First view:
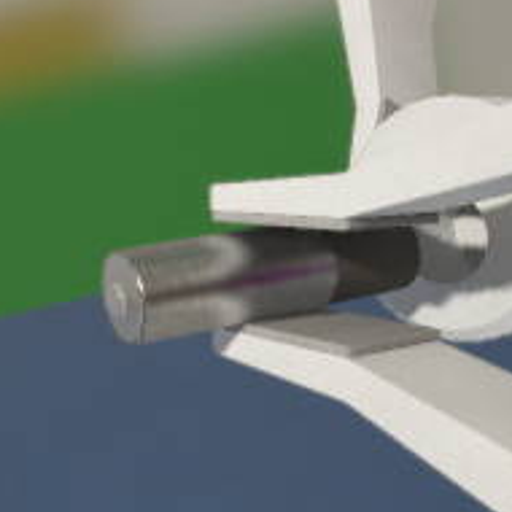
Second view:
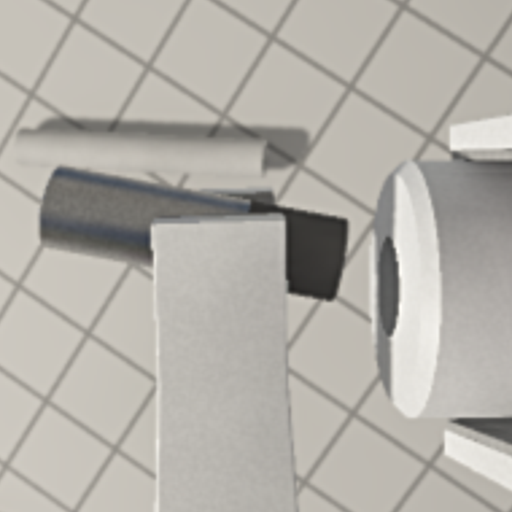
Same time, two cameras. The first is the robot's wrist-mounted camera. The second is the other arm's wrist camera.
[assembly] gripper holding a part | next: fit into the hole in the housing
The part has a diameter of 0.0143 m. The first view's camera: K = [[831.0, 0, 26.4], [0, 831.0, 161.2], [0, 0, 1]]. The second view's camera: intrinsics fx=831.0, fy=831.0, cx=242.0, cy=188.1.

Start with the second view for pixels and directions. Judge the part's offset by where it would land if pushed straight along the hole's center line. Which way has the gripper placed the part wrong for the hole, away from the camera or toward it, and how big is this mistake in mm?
Away from the camera, 1 mm.
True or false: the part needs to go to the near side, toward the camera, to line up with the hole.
True
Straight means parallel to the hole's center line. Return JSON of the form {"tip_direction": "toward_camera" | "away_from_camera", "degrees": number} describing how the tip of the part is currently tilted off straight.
{"tip_direction": "toward_camera", "degrees": 3}
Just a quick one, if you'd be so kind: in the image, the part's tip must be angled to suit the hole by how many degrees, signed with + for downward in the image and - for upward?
-10°
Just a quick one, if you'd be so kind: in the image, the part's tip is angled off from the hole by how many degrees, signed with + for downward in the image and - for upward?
+10°
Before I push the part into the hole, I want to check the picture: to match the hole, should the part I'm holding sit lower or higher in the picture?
lower
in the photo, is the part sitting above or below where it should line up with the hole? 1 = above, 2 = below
1
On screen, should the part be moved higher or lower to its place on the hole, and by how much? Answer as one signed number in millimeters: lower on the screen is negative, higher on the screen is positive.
-4 mm
